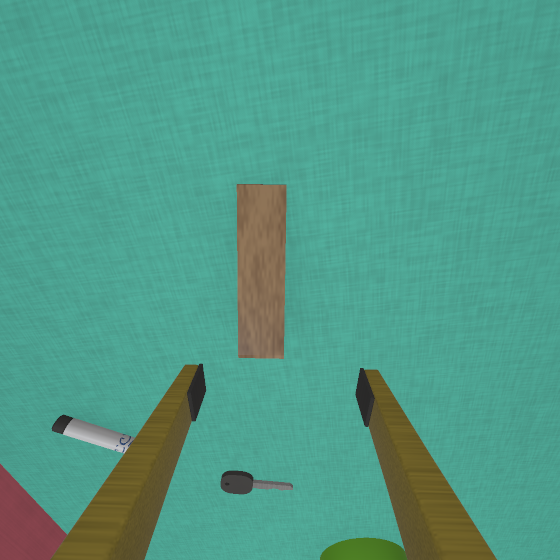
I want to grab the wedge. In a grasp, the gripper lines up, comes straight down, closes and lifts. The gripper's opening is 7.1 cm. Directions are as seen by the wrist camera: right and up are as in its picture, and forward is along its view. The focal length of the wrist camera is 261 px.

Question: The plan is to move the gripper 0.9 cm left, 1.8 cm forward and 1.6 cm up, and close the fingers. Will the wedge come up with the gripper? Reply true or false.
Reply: true

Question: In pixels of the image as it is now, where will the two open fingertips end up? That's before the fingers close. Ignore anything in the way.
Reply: [198, 334] and [330, 337]

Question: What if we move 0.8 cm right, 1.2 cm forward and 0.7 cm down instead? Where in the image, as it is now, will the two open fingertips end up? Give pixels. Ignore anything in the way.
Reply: [227, 381] and [366, 385]

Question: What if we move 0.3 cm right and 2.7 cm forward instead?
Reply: [223, 359] and [348, 362]

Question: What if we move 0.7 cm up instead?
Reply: [204, 361] and [357, 365]

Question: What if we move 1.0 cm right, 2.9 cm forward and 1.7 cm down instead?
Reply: [236, 388] and [359, 391]

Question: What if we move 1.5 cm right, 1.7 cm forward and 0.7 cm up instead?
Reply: [241, 351] and [375, 355]
